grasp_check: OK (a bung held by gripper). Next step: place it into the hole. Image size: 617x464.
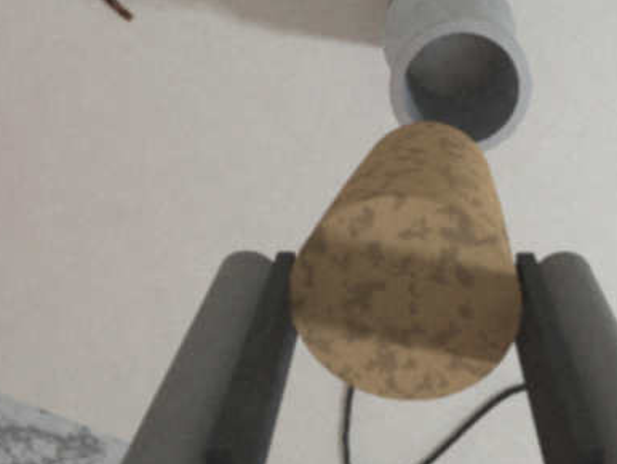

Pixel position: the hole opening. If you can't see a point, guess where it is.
[460, 90]
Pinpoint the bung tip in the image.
[426, 184]
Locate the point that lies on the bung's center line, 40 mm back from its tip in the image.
[403, 303]
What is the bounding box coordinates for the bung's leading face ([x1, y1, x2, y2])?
[362, 122, 491, 242]
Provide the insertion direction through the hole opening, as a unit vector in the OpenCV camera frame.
[0.01, -0.38, 0.93]
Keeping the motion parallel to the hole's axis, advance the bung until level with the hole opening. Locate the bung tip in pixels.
[424, 123]
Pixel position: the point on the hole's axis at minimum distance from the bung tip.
[473, 144]
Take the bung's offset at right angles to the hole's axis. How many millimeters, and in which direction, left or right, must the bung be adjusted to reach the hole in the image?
9.4 mm, right
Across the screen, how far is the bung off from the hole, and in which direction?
9.4 mm to the left
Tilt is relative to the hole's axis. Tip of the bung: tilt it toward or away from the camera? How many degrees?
Toward, 5°
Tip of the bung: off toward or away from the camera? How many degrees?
Away, 5°
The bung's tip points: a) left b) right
b
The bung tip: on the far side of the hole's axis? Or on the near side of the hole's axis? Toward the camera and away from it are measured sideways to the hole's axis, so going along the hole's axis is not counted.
Far side
